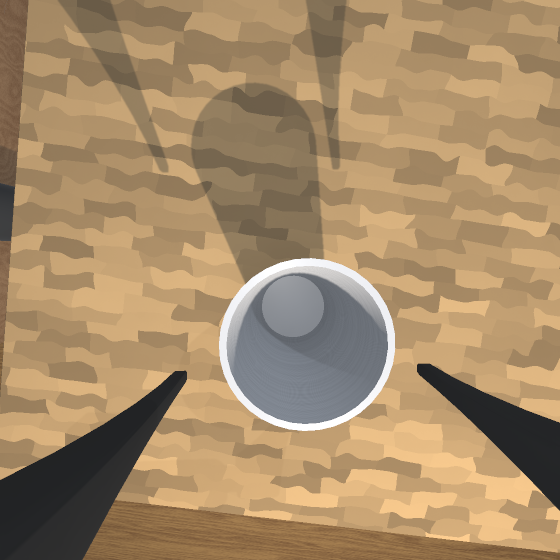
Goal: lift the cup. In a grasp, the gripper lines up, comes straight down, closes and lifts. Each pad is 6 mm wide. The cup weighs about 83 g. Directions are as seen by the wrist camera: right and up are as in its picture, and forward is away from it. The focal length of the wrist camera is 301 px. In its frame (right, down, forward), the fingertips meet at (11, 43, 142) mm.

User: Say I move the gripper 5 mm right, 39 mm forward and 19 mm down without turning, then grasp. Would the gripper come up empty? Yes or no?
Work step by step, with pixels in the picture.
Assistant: Open fingertips: (215, 386) and (396, 381)
Their height above the table: 74 mm
Way in: clear.
The fingers overlap it by 37 mm from their tips.
They meet a corner or a slope.
That's too steep for friction to hold.
Answer: Yes
